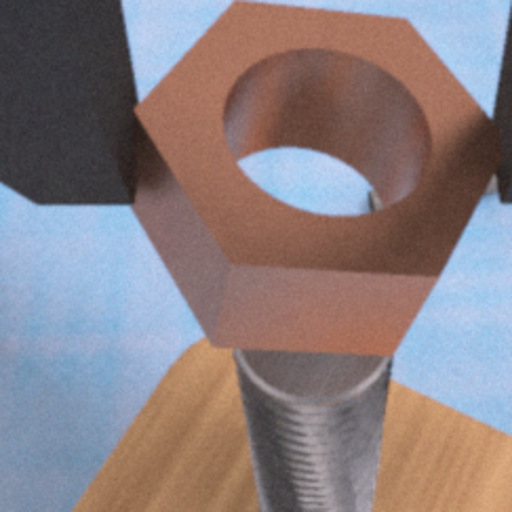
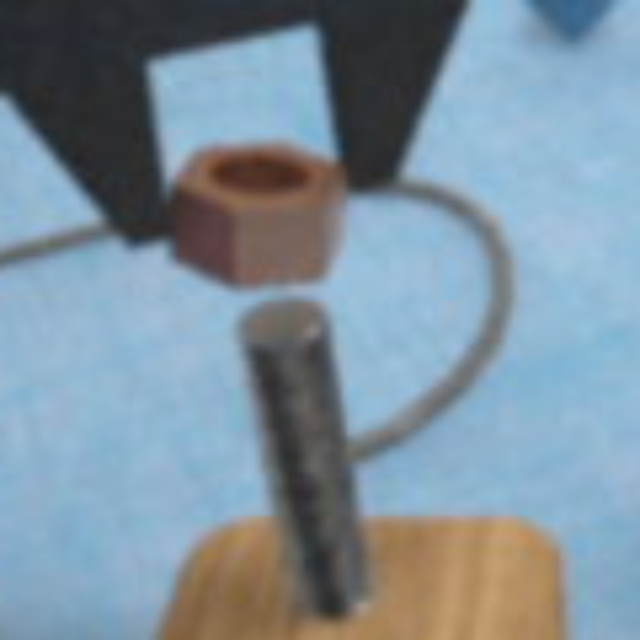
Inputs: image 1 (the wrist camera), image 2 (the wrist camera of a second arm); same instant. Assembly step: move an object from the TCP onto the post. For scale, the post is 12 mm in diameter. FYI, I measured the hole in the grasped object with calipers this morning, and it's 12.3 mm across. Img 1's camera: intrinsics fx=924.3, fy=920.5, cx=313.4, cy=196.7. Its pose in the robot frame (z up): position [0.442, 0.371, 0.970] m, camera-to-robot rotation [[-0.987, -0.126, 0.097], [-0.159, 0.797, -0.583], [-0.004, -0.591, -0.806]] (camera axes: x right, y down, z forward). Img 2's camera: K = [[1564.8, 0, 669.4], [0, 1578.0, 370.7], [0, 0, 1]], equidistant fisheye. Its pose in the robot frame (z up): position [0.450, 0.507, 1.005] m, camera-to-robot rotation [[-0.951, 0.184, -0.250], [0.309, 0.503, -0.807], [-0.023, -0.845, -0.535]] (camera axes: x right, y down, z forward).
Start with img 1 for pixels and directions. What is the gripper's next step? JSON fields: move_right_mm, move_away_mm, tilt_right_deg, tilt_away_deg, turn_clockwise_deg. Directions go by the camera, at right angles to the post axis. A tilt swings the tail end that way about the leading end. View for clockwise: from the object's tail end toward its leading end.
{"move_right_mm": 0.9, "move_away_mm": -4.0, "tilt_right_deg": -11, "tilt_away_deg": 2, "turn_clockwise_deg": 0}
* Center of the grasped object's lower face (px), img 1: (299, 221)
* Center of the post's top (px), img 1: (314, 326)
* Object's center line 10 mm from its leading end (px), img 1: (328, 128)
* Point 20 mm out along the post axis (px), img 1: (312, 147)
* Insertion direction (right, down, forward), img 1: [0.00, 0.59, 0.81]
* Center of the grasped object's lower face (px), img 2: (257, 252)
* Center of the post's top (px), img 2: (281, 318)
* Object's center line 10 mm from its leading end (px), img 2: (260, 175)
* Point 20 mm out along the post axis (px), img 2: (257, 167)
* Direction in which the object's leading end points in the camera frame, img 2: [-0.16, 0.87, 0.48]
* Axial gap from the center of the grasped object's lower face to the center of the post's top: 7.4 mm
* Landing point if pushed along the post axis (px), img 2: (266, 306)
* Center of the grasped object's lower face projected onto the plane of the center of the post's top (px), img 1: (301, 278)

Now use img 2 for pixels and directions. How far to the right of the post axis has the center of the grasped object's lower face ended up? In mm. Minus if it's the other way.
-1.6

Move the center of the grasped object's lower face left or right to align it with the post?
Right

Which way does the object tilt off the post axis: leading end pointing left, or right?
Left

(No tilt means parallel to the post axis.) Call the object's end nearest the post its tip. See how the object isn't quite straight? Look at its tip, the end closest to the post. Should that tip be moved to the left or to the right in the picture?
Right
